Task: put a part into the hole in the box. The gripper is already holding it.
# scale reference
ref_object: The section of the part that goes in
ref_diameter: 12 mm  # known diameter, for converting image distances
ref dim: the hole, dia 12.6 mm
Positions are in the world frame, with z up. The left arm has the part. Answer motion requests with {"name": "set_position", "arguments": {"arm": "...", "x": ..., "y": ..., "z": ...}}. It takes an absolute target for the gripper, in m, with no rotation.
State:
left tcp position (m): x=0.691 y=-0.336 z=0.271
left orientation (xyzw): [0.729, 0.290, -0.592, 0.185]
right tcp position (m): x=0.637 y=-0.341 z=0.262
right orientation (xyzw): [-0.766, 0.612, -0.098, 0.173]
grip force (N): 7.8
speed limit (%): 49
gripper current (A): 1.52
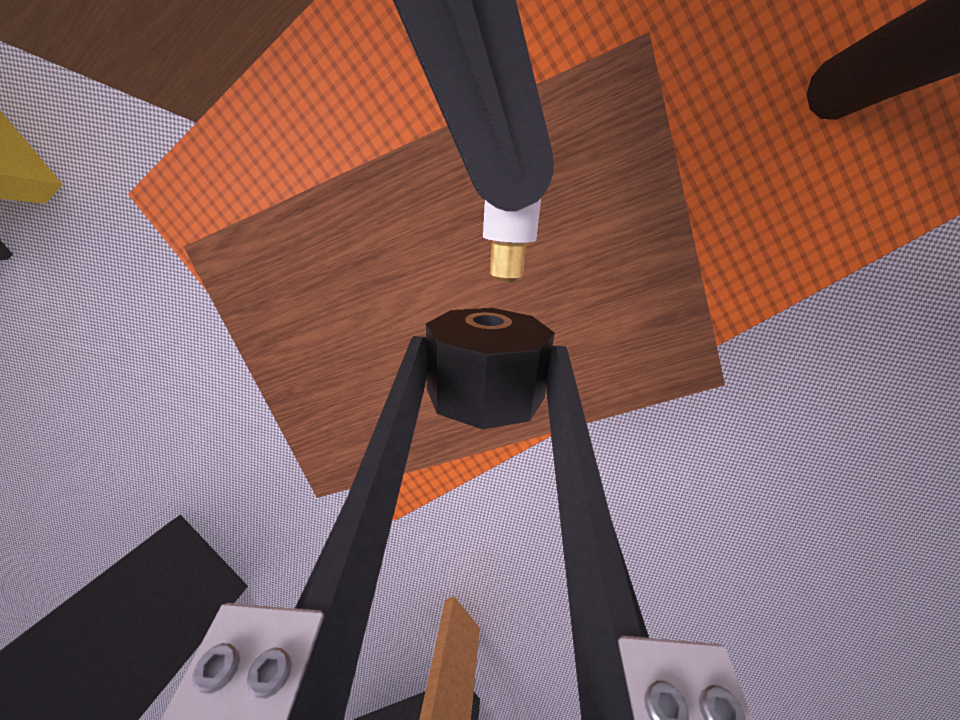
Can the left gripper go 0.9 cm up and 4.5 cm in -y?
{"name": "set_position", "arguments": {"arm": "left", "x": 0.691, "y": -0.381, "z": 0.280}}
